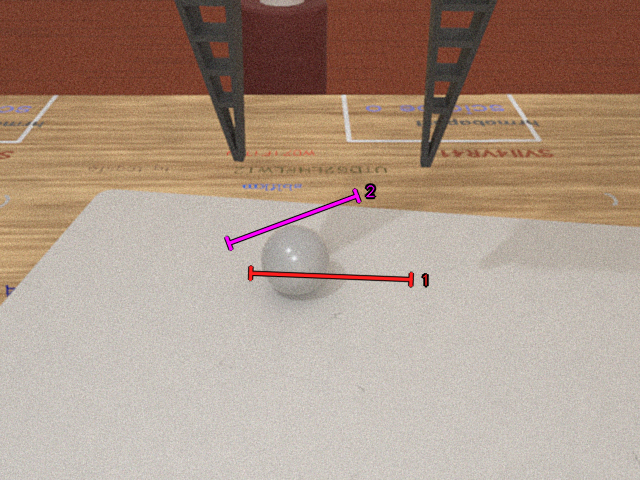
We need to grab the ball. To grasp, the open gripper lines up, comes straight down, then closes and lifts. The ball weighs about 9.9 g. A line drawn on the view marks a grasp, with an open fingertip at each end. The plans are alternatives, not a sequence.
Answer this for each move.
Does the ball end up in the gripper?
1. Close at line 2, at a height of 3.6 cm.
No
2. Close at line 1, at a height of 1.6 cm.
No
